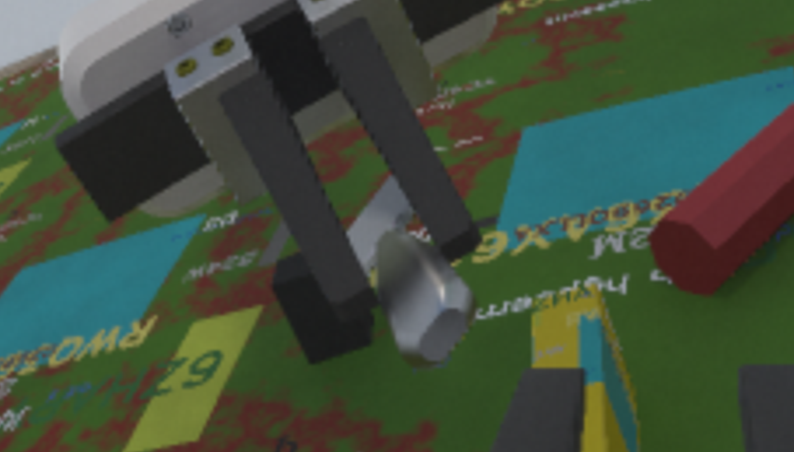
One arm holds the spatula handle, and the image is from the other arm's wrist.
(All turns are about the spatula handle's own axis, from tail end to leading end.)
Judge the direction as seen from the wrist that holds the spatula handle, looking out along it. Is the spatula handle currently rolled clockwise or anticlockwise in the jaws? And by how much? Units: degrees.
clockwise, 23.1 degrees
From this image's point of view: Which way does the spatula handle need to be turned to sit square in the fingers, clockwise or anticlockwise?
clockwise
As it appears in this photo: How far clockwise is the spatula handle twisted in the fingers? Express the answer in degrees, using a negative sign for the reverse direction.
-23.1
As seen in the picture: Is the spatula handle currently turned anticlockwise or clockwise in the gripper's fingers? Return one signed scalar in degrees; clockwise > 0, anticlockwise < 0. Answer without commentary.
-23.1
